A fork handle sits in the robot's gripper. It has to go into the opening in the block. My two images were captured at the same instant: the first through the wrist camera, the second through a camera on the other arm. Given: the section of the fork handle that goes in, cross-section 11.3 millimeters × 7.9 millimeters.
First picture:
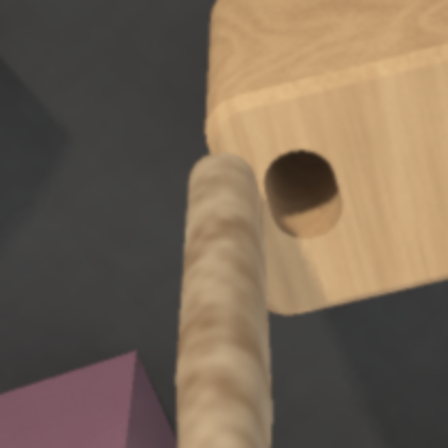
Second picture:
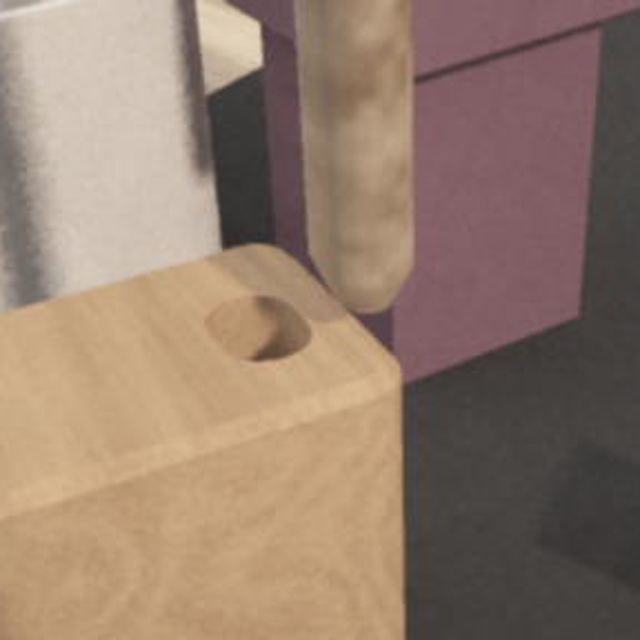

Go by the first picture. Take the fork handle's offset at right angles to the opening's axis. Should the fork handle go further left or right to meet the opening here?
right

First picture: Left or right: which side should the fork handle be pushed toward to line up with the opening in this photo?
right

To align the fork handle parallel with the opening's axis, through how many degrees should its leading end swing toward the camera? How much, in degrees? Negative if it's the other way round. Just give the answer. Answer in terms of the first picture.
0

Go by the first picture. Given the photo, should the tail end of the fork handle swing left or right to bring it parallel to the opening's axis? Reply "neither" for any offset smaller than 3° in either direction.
neither

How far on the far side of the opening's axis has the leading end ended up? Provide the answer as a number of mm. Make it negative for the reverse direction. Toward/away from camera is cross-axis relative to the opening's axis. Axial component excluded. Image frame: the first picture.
-4.4

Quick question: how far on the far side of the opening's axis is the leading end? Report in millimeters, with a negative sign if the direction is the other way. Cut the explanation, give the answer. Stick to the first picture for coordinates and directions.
-4.4

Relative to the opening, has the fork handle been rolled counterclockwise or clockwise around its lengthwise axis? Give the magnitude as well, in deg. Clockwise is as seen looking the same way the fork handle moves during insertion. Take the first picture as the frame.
0°
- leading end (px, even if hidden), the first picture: (226, 180)
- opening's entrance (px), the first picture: (303, 194)
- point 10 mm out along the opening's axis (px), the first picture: (306, 232)
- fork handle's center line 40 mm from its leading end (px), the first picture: (224, 363)
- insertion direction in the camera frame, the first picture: [-0.02, -0.35, 0.94]
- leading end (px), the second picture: (362, 295)
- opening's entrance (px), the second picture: (258, 327)
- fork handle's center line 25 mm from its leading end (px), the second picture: (353, 24)
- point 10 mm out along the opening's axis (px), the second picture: (249, 233)
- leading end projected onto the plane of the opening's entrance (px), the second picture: (363, 334)
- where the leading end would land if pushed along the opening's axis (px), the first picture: (226, 166)

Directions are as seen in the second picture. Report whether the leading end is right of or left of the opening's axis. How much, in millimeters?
right, 10.0 mm

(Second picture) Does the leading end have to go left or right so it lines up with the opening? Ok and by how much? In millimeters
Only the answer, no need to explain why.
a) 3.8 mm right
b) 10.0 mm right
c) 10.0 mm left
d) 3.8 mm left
c

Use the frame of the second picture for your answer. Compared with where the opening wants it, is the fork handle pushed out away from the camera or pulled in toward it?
Pulled in

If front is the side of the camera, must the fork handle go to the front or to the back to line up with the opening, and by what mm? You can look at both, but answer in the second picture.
To the back, 2.4 mm.
